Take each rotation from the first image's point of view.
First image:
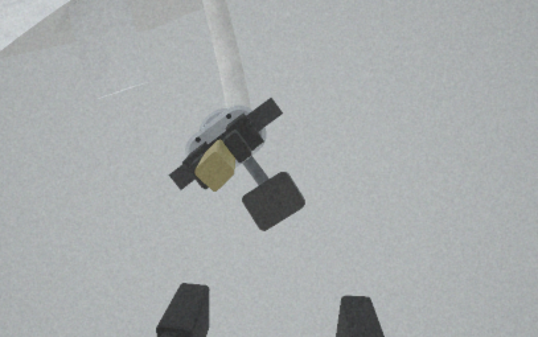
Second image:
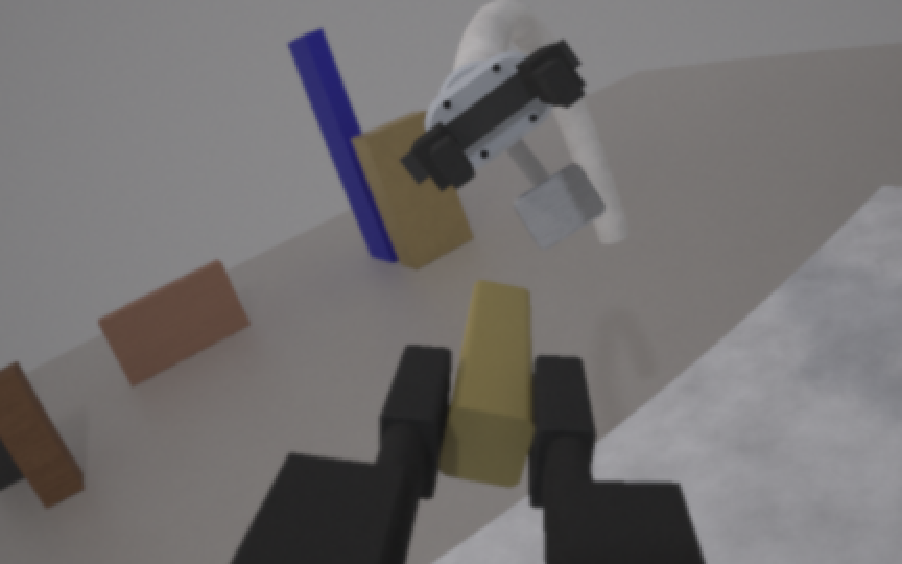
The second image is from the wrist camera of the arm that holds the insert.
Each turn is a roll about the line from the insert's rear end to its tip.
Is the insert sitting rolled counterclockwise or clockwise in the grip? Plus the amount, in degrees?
7° counterclockwise
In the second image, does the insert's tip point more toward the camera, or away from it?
away
